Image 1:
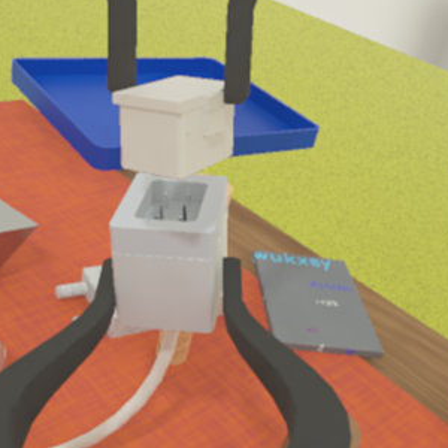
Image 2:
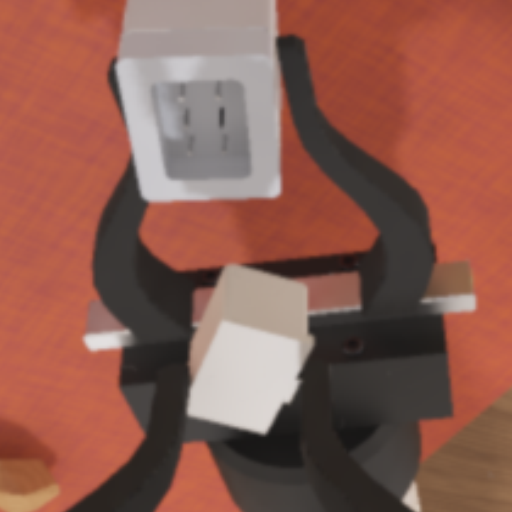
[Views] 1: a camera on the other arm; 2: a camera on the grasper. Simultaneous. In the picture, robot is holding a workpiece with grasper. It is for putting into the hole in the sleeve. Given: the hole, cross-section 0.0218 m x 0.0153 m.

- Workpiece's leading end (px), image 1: (179, 161)
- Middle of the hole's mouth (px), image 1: (172, 199)
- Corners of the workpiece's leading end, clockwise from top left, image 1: (119, 168), (177, 144), (234, 154), (180, 181)
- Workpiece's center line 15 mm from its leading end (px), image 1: (178, 88)
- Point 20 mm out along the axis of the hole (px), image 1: (170, 124)
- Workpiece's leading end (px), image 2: (248, 315)
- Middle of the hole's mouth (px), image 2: (203, 132)
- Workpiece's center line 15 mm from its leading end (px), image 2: (244, 379)
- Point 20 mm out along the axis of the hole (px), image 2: (196, 216)
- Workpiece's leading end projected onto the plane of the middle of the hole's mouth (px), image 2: (250, 228)
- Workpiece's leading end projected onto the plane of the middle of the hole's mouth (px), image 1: (181, 249)
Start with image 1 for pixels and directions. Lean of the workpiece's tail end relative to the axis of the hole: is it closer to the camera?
No
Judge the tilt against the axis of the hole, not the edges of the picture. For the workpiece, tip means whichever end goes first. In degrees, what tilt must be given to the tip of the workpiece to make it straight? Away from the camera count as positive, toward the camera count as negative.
+7°
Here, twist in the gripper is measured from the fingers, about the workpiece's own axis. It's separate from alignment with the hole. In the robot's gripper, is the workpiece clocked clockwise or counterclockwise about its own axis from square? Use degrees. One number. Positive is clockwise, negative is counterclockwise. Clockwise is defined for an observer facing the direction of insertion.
23
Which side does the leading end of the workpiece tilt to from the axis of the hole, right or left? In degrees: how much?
Left, 1°
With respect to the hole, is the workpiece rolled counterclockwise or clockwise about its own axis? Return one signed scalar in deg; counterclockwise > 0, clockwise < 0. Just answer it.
-23
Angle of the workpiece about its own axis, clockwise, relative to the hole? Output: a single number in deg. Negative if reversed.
23
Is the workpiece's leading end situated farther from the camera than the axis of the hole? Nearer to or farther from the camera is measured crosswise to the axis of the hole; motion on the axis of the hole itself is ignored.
No
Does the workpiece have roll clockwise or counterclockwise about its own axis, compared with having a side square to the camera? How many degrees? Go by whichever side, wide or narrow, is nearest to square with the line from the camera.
Clockwise, 33°
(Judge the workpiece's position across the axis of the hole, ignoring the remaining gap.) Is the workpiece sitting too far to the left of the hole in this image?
No
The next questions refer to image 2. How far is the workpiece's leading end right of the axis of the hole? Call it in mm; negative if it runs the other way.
9.1
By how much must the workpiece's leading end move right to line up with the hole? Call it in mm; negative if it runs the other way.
-9.1
